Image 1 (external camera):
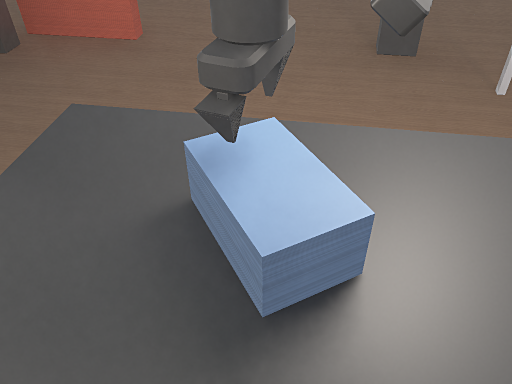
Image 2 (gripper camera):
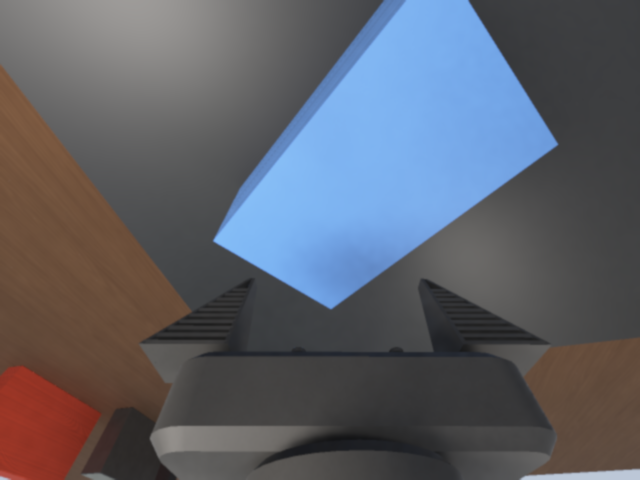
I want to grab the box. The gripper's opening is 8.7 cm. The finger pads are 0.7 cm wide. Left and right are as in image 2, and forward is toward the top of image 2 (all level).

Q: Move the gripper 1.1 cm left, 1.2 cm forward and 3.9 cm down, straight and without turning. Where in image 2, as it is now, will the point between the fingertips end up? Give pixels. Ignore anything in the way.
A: (317, 224)

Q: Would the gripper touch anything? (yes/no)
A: no

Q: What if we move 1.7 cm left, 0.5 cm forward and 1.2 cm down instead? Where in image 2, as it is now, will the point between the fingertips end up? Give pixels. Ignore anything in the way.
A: (307, 260)

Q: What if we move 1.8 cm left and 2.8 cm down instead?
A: (306, 250)
